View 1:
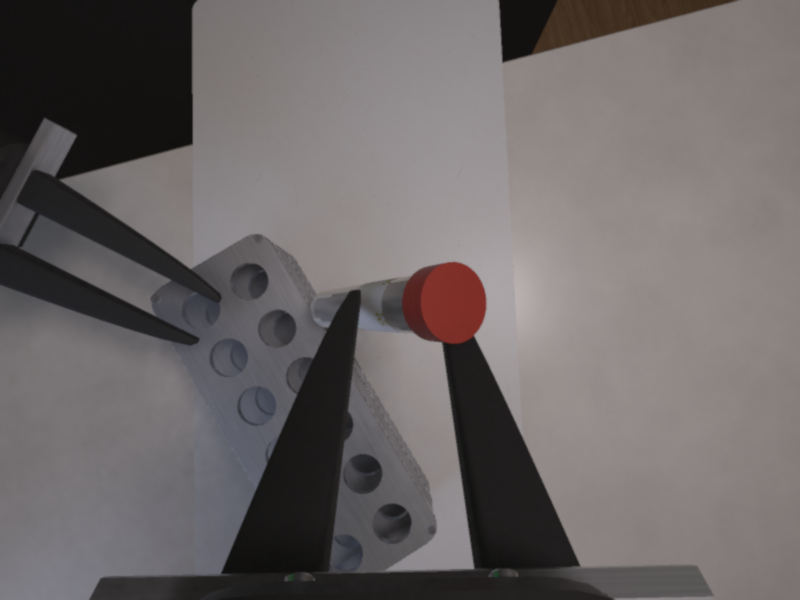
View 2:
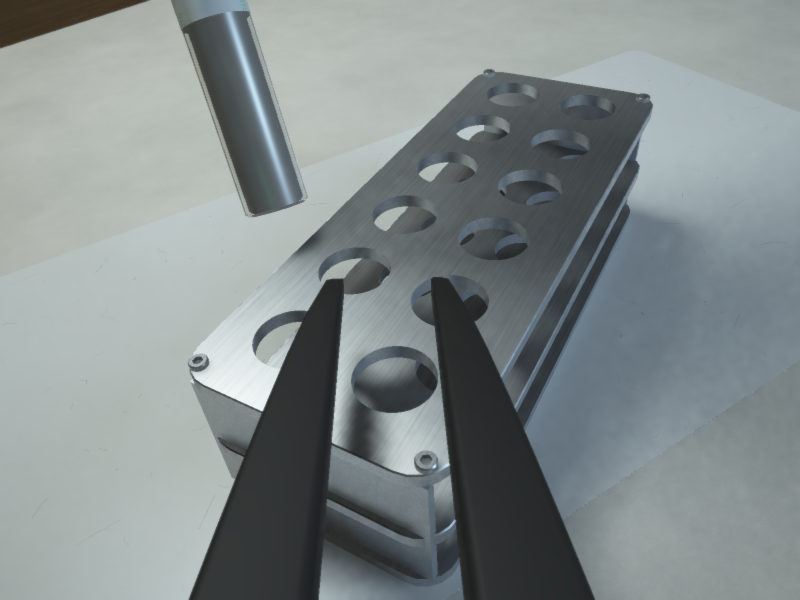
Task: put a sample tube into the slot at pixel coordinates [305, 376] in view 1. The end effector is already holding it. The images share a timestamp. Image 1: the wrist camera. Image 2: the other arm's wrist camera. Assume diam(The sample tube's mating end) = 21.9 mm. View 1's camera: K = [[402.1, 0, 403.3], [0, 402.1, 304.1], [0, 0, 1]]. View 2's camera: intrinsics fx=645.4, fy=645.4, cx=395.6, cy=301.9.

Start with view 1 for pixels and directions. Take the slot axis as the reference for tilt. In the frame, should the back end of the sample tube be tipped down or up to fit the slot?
up
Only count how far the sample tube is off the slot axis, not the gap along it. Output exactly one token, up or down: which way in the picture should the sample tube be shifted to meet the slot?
down
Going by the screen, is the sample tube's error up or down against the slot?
The error is up on the screen.
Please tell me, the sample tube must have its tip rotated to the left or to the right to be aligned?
To the right.
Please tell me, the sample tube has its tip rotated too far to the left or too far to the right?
Too far to the left.
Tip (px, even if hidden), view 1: (328, 308)
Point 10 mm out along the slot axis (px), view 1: (301, 378)
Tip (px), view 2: (277, 208)
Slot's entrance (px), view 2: (404, 213)
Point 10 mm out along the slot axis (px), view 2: (403, 189)
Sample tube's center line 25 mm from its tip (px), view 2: (253, 134)
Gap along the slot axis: 9.5 mm
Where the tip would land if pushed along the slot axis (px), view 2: (283, 231)
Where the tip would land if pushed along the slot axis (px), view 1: (331, 309)
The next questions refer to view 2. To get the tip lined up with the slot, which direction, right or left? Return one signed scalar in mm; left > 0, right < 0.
-42.7
